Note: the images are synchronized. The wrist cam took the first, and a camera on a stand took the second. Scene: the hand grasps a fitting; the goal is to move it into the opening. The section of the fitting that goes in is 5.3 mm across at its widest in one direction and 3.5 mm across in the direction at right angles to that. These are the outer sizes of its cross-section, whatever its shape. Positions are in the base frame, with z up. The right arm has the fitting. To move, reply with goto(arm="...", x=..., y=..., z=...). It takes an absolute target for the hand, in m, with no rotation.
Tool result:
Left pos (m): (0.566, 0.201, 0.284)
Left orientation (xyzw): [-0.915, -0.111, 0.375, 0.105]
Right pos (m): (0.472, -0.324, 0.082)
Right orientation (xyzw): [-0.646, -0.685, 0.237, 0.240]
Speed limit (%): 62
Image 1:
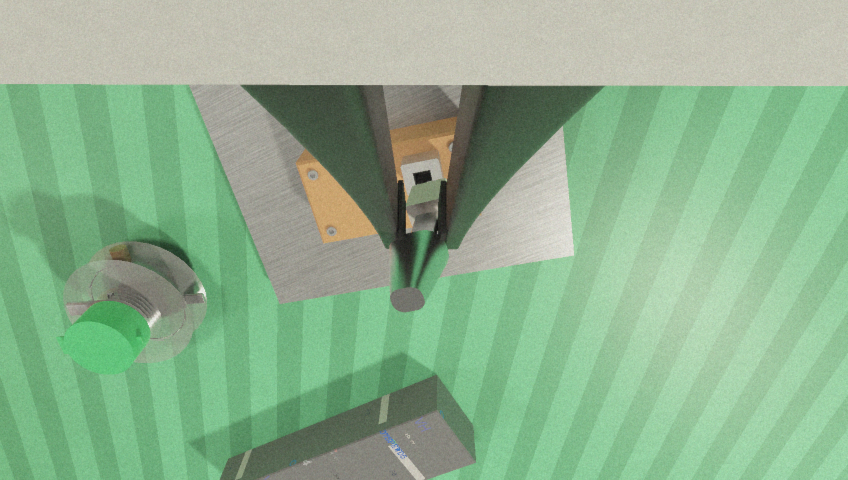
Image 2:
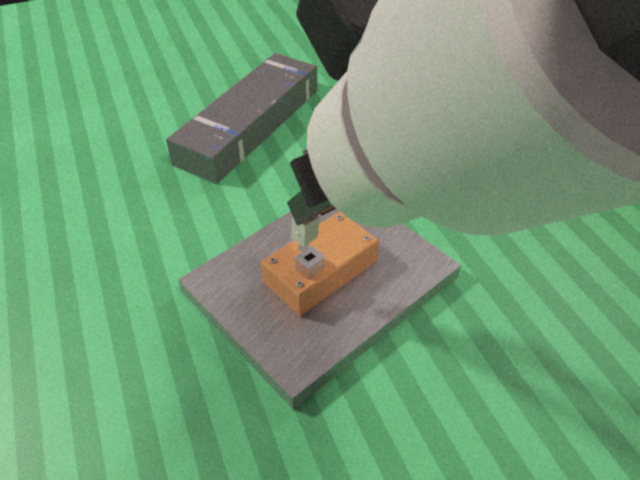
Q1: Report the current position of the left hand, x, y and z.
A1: (0.566, 0.201, 0.284)
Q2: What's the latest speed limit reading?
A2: 62%
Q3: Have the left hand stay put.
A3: goto(arm="left", x=0.566, y=0.201, z=0.284)
